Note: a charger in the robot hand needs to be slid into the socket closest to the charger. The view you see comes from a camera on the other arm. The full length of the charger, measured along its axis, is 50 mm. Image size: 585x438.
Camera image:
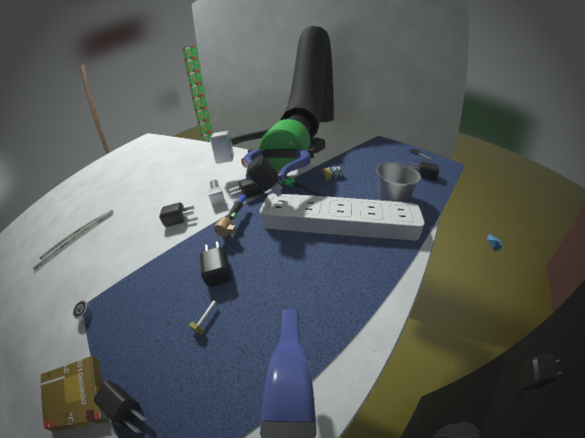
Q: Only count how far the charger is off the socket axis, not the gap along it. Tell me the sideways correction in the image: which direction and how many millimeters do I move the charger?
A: Left, 2.2 mm

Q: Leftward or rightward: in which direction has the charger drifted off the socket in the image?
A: Rightward

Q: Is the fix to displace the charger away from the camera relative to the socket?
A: No

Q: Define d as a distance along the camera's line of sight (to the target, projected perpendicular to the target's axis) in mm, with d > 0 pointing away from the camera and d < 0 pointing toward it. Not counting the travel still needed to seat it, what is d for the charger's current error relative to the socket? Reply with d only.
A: 7.6

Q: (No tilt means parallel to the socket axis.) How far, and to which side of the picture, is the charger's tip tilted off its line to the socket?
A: 32° to the right

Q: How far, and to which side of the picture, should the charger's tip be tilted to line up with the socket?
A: 32° to the left
